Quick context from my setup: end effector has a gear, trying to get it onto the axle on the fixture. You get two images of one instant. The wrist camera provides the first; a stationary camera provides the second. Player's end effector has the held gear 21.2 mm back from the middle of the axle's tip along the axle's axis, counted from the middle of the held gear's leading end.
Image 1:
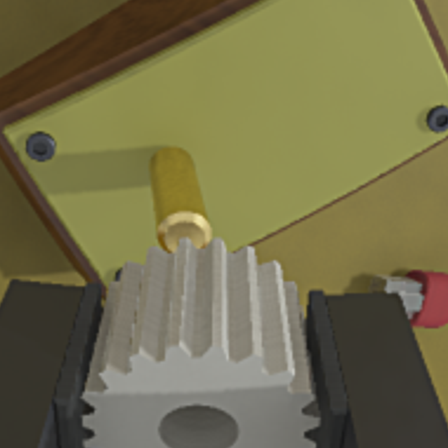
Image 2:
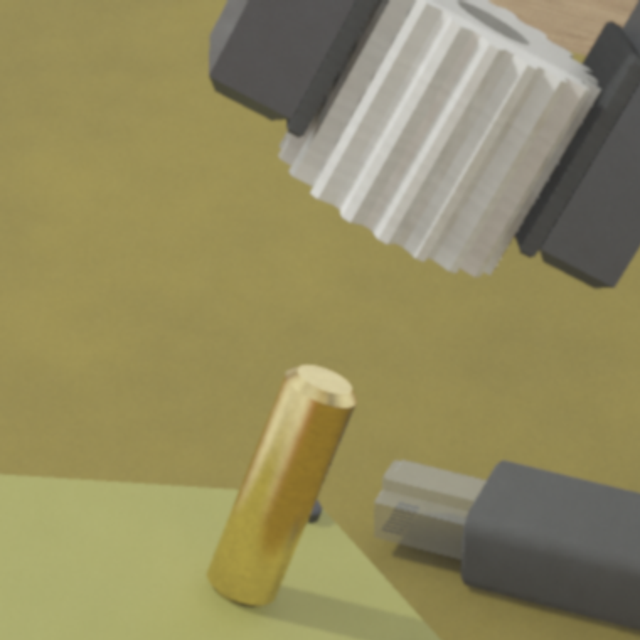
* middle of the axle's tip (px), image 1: (184, 238)
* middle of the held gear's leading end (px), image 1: (202, 317)
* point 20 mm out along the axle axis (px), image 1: (198, 307)
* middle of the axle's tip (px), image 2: (324, 379)
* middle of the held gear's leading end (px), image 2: (387, 208)
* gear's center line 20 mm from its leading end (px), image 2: (477, 50)
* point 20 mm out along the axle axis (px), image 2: (388, 222)
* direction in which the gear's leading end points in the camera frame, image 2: [-0.50, 0.80, 0.33]
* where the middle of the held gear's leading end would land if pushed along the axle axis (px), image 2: (320, 374)
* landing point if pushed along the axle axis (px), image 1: (187, 243)
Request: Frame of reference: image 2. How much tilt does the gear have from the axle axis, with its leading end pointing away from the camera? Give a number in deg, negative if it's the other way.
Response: -2
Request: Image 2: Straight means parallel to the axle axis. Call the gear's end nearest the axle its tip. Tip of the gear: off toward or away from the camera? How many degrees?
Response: Toward, 2°
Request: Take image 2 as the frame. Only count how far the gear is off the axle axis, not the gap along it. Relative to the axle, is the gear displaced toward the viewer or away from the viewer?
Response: Away from the viewer
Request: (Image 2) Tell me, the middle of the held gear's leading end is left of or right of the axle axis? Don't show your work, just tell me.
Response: left
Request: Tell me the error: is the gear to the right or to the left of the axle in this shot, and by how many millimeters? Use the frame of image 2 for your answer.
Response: To the left, 0.7 millimeters
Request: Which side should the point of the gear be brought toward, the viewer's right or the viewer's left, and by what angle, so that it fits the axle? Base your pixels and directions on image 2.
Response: The viewer's right, 7°
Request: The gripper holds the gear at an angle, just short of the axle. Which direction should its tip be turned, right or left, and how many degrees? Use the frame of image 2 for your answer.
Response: Right, 7 degrees
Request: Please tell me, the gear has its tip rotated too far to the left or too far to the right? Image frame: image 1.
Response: Too far to the right.
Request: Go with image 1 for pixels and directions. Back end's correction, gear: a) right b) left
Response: a
